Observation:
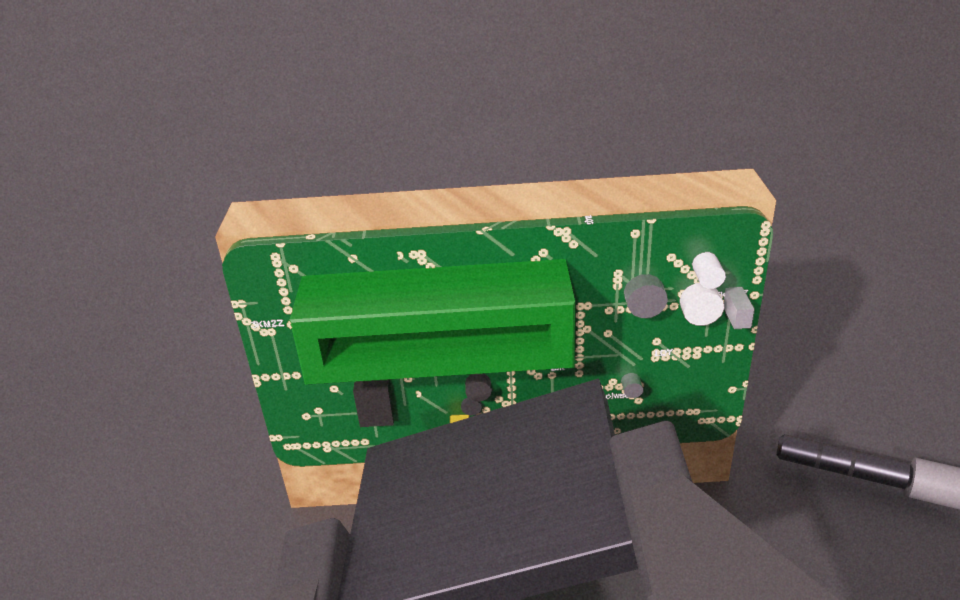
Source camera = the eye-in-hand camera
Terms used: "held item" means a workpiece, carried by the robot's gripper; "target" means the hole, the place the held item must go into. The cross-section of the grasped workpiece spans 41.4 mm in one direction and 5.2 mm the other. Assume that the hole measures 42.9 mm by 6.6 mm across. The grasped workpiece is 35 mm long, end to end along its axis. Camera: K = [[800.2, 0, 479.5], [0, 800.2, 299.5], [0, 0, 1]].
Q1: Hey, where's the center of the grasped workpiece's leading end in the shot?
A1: (485, 424)
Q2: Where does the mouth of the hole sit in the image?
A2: (435, 345)
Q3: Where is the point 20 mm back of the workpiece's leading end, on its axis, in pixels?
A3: (485, 510)
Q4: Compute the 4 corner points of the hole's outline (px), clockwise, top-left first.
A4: (317, 338), (551, 323), (551, 352), (323, 366)
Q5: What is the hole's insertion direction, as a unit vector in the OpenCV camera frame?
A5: [-0.03, -0.56, 0.83]
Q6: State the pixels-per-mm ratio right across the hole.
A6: 5.4
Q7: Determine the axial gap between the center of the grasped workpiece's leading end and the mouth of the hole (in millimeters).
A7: 18
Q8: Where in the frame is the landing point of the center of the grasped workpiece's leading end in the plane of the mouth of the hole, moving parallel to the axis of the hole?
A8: (482, 357)
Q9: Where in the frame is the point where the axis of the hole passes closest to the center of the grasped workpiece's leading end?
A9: (434, 412)
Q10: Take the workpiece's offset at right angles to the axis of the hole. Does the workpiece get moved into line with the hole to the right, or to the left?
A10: left
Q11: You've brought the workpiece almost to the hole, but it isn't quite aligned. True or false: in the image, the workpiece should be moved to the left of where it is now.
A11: True
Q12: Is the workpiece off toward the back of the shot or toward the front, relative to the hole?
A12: Toward the back
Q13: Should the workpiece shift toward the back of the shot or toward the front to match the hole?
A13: Toward the front
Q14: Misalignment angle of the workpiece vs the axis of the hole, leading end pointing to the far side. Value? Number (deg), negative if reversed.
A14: 4.6
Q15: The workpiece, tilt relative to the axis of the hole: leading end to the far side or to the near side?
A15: far side
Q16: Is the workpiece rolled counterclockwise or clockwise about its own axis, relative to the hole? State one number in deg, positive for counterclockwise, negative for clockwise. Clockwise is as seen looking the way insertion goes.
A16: 17.7
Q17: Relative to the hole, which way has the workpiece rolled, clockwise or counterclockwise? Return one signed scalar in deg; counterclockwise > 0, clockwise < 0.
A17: 17.7
